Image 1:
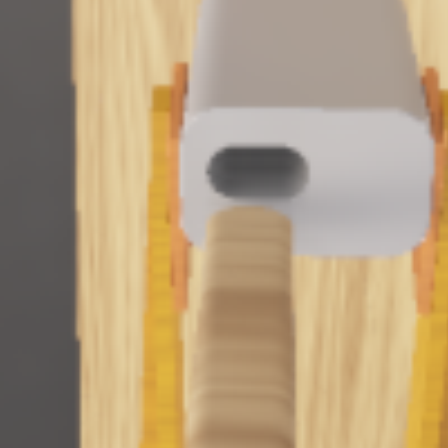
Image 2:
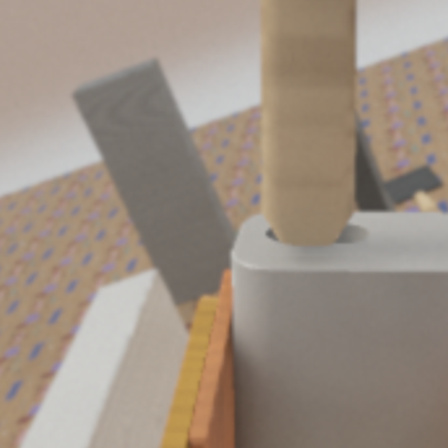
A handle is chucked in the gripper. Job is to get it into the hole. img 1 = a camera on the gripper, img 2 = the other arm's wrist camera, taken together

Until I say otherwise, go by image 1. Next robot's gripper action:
Shift the handle 0.9 mm to the right and 6.3 mm nearer to the camera. Then slide it straight in.
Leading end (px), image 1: [250, 217]
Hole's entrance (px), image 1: [258, 172]
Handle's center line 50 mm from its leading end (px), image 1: [242, 393]
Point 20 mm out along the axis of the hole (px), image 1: [256, 231]
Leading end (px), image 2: [307, 241]
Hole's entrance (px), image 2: [318, 233]
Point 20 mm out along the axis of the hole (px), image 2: [319, 92]
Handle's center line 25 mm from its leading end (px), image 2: [308, 55]
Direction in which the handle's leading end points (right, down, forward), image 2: [-0.03, 0.97, 0.23]
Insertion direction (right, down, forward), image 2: [-0.03, 0.97, 0.23]
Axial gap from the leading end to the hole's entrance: 1.2 mm
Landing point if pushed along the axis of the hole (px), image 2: [307, 249]
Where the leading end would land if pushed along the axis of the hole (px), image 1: [250, 214]
